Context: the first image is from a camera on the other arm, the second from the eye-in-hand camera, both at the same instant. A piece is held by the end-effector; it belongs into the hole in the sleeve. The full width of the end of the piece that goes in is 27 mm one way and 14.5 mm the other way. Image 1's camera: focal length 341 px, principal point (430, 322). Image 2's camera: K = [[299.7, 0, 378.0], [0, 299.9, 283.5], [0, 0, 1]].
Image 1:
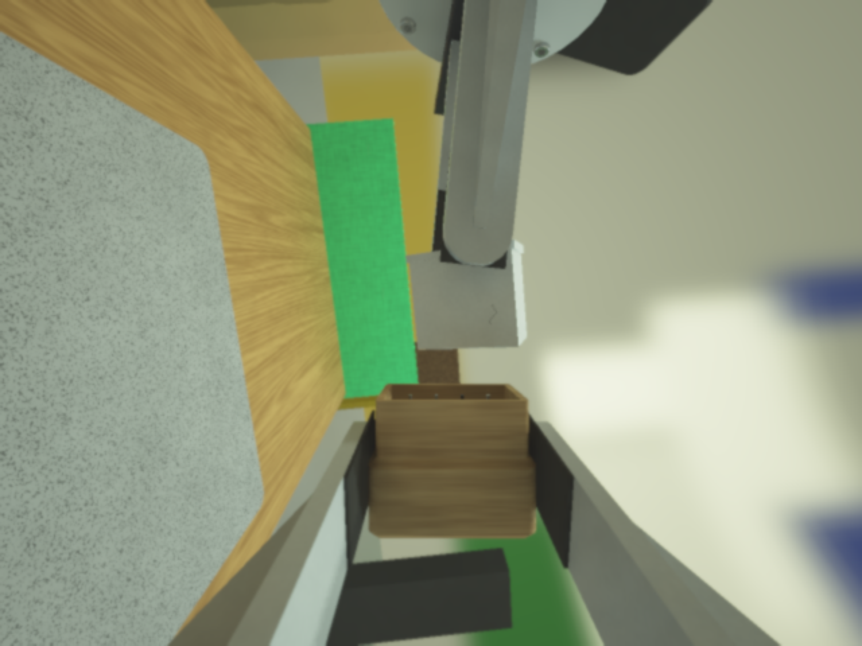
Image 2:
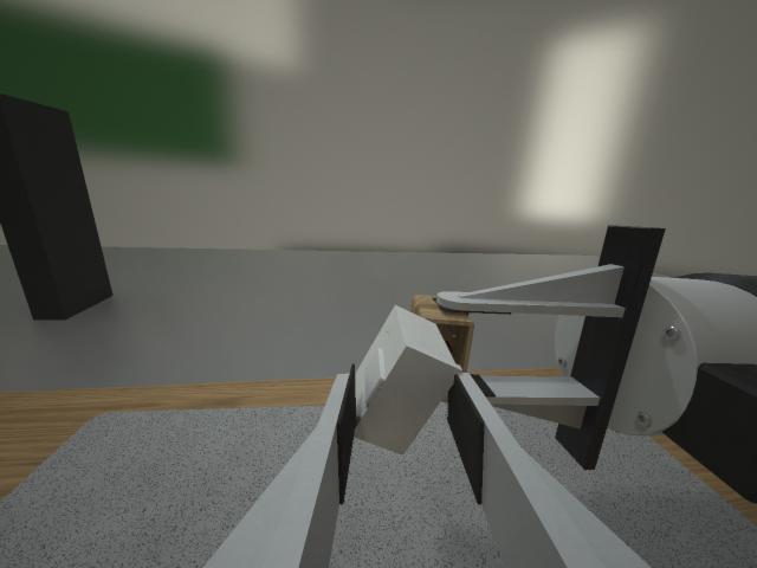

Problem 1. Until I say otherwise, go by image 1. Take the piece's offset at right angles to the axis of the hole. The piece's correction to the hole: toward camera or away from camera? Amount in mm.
Toward camera, 18.9 mm.

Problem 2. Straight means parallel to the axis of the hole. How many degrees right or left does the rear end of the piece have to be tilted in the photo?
5° right.

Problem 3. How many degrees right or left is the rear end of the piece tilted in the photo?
5° left.

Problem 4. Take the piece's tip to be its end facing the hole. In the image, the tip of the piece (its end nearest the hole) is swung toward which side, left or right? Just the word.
right

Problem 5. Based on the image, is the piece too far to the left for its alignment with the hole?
No

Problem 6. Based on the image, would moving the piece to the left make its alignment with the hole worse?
No

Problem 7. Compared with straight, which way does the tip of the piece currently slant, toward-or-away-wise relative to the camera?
Away from the camera
